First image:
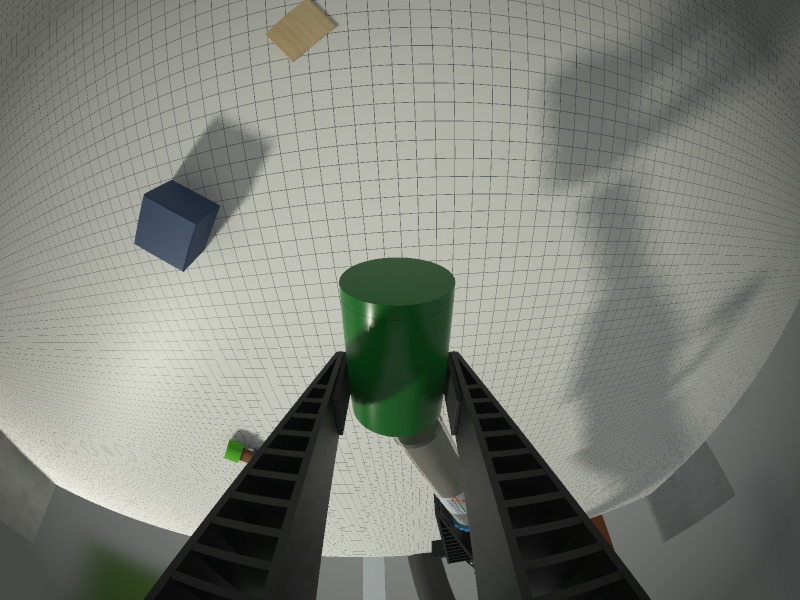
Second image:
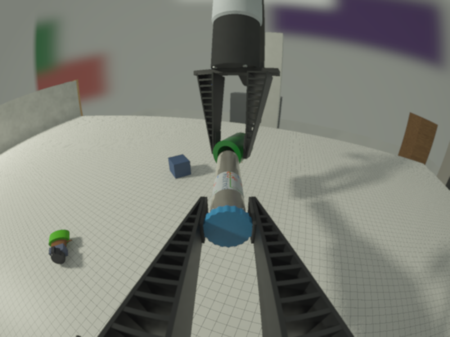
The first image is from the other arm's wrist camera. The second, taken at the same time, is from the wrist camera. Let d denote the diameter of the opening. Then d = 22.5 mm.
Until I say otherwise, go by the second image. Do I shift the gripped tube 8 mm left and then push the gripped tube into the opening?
No. Swing the gripped tube's rear end 22.5° left, pivoting on its leading end. Then make that move, and push it straight in.
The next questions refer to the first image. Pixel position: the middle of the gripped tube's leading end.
(416, 425)
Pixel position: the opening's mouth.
(397, 402)
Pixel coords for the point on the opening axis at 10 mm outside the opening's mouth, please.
(397, 419)
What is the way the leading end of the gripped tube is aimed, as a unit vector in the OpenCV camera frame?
[-0.38, -0.81, -0.45]
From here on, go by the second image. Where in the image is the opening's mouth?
(226, 155)
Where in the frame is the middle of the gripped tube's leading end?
(228, 160)
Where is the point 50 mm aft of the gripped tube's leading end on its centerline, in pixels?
(228, 183)
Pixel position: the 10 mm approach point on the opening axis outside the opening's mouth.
(222, 158)
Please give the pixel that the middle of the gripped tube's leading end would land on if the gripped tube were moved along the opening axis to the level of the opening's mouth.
(232, 156)
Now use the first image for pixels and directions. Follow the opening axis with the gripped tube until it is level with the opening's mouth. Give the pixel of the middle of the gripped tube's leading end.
(417, 402)
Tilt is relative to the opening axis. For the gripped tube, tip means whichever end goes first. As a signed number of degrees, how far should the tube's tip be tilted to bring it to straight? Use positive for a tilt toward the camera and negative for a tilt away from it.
-2.1°
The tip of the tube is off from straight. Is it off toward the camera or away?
toward
